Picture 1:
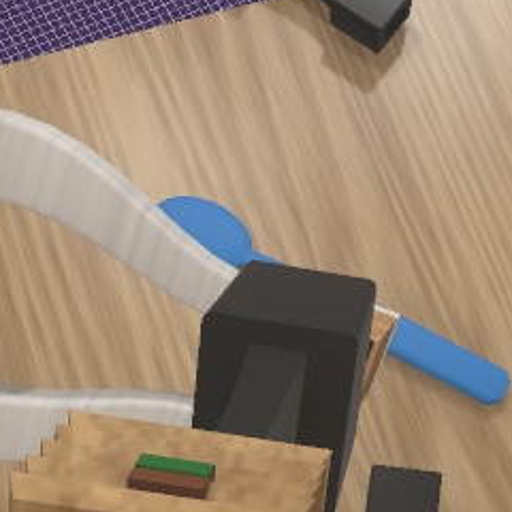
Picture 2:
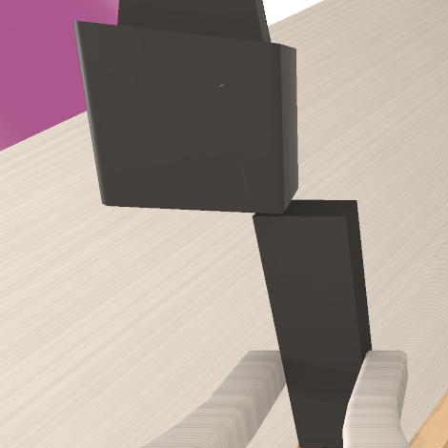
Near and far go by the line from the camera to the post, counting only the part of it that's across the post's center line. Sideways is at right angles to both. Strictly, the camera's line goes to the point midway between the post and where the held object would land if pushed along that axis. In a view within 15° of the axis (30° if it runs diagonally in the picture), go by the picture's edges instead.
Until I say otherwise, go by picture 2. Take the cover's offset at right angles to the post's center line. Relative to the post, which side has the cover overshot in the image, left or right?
Left
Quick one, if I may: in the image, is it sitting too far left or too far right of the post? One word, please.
left
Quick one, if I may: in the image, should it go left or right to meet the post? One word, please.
right
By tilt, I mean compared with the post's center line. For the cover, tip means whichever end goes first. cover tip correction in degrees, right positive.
7.7
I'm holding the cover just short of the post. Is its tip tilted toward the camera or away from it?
Toward the camera.
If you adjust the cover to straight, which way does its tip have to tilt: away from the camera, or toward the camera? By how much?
Away from the camera, 2.8 degrees
